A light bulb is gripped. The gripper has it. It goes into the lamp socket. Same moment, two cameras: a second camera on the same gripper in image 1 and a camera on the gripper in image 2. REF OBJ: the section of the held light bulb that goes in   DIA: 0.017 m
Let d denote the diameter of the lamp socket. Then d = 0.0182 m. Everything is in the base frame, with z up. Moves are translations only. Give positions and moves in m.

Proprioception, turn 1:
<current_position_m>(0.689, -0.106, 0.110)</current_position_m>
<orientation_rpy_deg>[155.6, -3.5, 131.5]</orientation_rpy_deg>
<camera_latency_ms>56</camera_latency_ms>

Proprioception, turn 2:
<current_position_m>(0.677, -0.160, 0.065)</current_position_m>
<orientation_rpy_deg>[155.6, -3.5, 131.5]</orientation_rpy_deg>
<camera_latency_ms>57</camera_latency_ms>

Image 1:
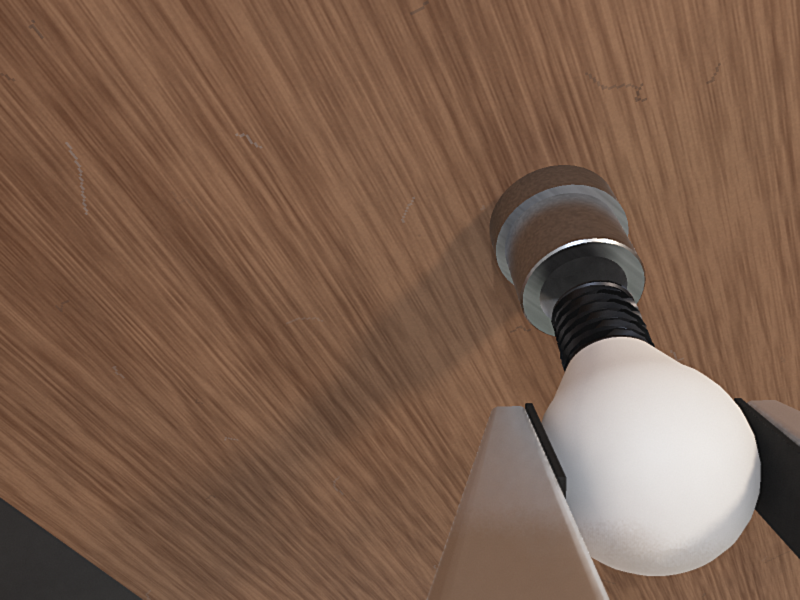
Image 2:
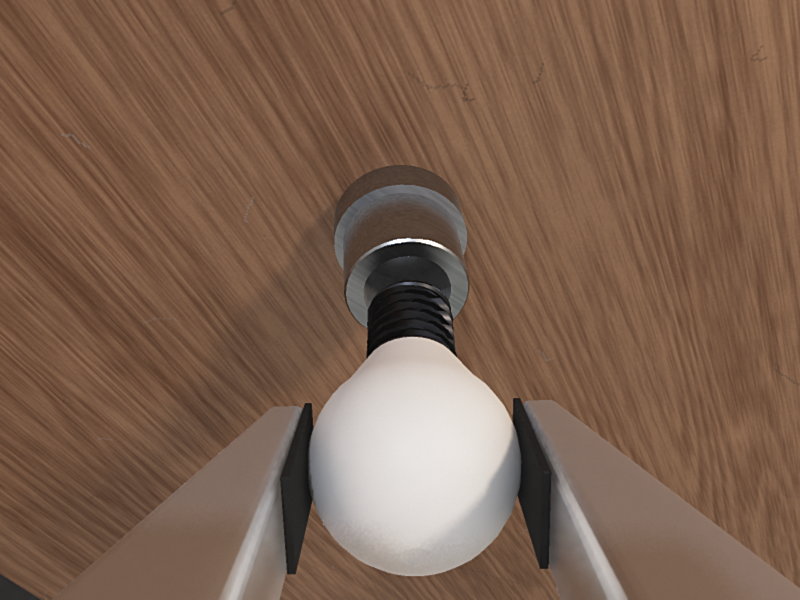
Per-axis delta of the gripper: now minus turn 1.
(-0.012, -0.054, -0.045)
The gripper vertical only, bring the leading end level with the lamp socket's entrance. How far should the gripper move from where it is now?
(0.000, 0.000, -0.007)
